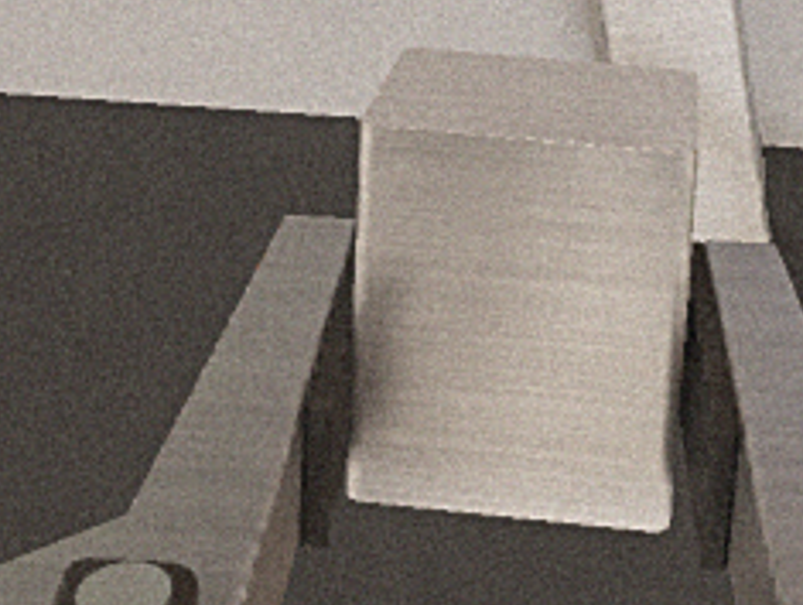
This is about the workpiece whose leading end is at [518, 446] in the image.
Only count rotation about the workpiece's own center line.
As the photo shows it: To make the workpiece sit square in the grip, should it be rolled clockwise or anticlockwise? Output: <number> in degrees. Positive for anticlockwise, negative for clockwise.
5

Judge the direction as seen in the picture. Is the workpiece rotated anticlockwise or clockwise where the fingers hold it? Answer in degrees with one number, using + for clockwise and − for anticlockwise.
5

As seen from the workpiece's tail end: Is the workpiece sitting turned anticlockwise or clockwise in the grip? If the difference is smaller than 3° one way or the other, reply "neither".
clockwise

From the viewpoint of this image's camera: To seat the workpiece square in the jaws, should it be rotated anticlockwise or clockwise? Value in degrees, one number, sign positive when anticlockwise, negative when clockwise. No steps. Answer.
5
